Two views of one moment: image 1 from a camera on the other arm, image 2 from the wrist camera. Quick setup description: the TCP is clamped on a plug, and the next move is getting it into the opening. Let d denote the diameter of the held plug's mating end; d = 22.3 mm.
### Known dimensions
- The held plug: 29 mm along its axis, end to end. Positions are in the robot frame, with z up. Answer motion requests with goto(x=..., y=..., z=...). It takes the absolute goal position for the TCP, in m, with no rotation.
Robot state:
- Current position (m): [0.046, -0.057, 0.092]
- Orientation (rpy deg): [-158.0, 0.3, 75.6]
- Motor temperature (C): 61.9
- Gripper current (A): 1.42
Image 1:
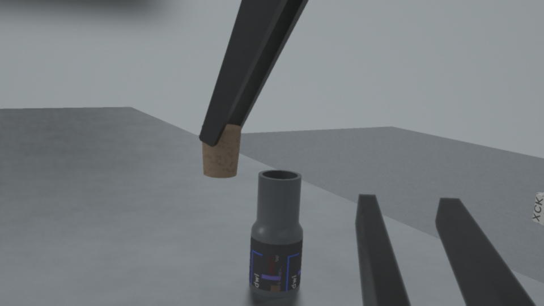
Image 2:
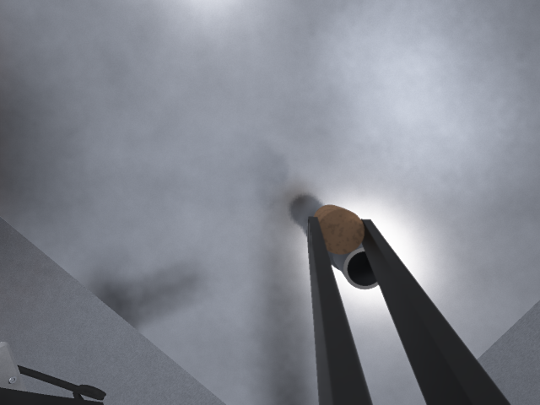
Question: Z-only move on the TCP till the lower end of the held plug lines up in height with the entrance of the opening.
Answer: goto(x=0.046, y=-0.057, z=0.090)
